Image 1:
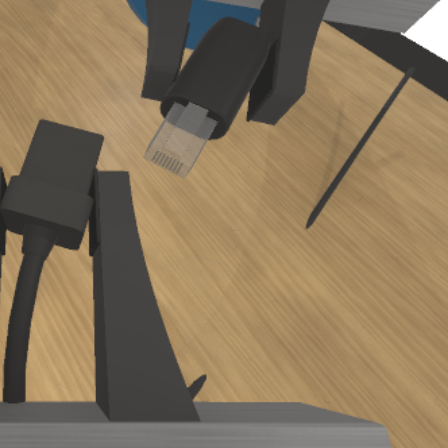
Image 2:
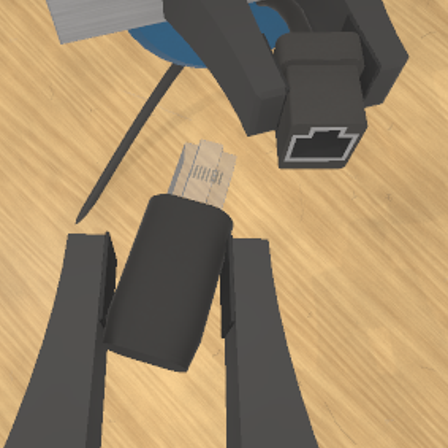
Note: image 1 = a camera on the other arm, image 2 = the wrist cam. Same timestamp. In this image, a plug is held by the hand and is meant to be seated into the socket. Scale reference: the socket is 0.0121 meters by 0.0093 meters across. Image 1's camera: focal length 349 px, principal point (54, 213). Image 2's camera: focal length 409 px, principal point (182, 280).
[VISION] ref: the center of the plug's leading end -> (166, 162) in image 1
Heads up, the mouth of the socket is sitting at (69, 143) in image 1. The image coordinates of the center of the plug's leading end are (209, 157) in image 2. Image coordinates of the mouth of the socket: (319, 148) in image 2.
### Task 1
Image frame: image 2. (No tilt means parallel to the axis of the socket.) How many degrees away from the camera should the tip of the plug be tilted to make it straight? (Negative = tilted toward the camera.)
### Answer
-4°
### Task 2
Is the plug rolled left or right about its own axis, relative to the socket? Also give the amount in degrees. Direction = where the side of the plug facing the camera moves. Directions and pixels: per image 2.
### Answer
right, 4°
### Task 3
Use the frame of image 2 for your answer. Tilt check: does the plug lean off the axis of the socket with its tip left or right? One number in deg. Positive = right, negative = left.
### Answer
15
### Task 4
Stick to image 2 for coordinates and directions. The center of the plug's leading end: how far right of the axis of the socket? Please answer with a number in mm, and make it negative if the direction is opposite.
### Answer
-24.1
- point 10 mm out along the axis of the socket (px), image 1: (79, 111)
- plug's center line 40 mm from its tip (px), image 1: (230, 54)
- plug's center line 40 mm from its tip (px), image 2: (155, 325)
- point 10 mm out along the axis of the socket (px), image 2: (324, 186)
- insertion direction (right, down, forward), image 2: [0.01, -0.94, 0.35]
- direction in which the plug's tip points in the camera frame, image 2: [0.28, -0.90, 0.34]
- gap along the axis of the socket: 2.2 mm
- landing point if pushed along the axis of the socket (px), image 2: (209, 149)
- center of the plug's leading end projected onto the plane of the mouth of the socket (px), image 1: (165, 170)
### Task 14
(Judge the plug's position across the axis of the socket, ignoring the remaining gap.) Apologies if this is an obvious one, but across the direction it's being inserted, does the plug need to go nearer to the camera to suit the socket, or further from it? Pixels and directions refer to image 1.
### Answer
nearer
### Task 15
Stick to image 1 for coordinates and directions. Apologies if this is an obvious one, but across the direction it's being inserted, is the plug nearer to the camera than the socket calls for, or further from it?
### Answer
further
